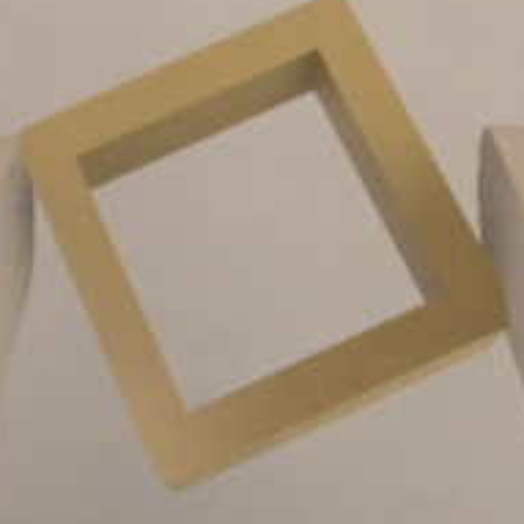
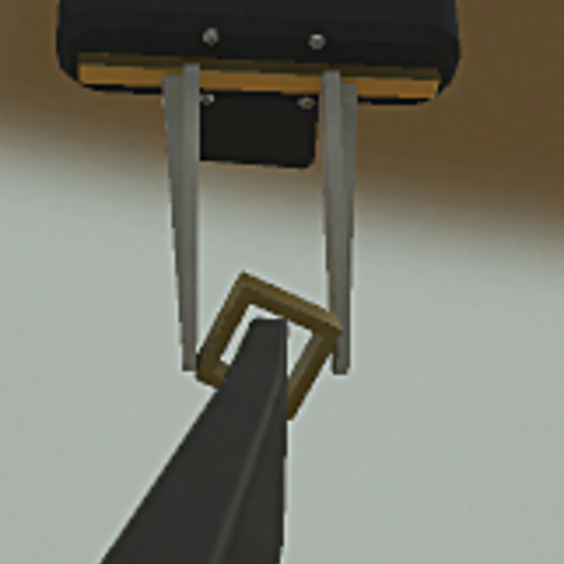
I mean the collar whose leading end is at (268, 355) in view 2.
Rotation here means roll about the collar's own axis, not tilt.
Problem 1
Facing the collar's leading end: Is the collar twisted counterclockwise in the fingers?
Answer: No
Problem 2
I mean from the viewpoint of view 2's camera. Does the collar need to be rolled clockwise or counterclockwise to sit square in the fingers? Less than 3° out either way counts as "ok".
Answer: Counterclockwise
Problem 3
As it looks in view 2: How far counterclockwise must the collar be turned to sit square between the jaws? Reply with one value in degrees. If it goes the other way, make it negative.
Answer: 24
